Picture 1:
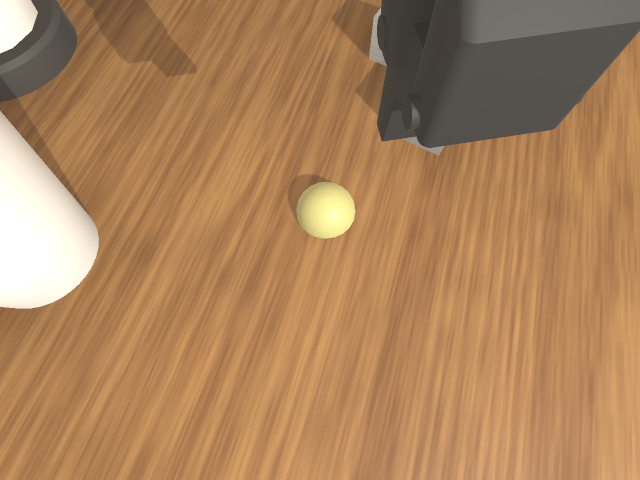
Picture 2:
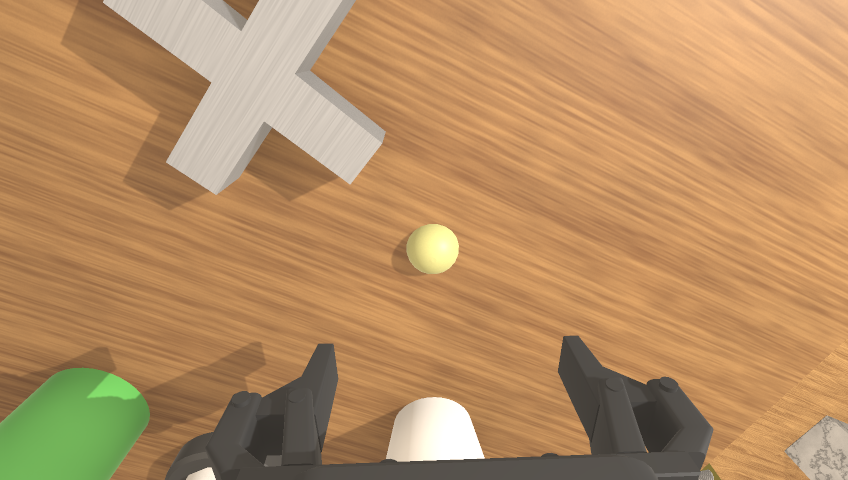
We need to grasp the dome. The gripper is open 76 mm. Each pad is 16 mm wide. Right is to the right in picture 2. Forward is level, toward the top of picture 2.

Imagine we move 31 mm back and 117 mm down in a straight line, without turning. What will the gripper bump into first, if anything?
The table
